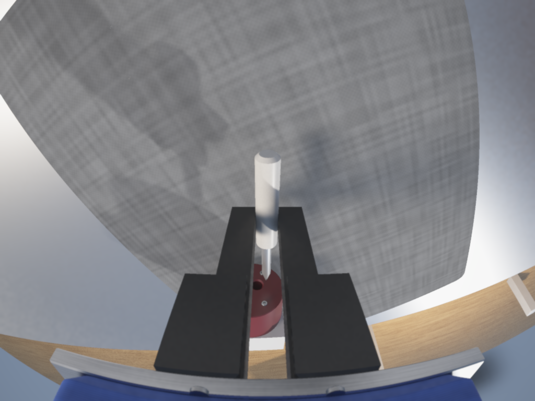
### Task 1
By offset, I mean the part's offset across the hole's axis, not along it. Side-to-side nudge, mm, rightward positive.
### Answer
-6.6 mm

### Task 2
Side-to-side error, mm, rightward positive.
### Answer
6.6 mm
